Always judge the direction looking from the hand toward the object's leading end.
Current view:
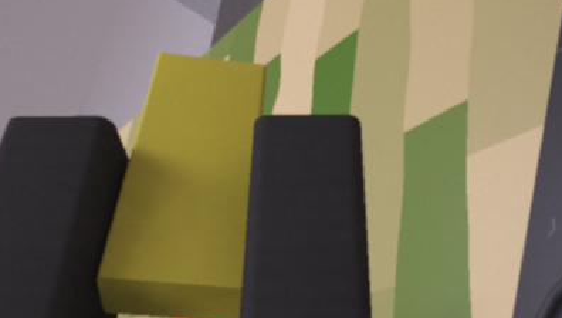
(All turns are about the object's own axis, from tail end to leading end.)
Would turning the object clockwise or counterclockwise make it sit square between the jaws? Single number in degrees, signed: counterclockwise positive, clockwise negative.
9
